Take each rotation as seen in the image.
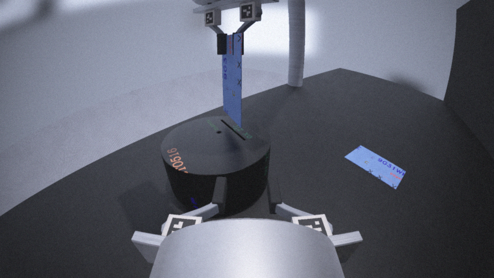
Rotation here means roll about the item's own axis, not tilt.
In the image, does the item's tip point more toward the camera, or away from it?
away
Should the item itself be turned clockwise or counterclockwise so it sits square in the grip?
counterclockwise
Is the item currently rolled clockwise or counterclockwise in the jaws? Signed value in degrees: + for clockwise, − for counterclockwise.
23
